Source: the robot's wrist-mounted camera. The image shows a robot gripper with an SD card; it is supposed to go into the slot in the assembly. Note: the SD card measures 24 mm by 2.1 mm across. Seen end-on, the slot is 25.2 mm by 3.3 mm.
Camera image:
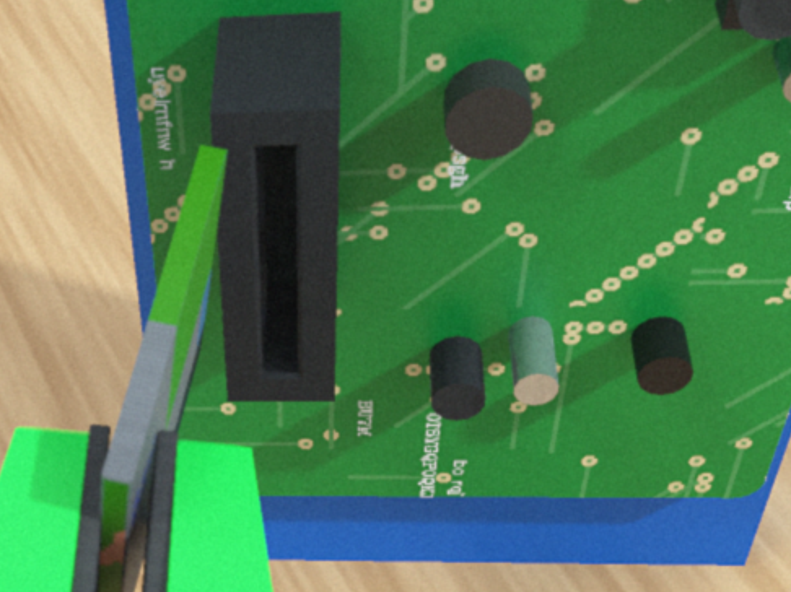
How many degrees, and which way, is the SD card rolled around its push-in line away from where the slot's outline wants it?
9.1° clockwise.
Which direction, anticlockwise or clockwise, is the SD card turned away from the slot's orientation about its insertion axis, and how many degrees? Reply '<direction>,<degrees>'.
clockwise,9.1
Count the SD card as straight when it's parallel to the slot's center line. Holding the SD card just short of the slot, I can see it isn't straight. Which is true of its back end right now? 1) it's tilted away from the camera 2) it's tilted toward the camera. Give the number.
1
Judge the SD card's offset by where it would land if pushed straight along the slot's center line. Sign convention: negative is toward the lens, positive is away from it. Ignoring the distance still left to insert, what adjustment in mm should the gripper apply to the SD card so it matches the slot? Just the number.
4.1
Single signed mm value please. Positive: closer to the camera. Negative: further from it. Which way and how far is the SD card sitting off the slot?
4.1
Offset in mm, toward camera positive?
4.1 mm
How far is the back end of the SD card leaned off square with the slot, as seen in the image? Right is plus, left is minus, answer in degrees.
-8.1°
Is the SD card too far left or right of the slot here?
left
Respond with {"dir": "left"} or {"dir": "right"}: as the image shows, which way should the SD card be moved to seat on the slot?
{"dir": "right"}
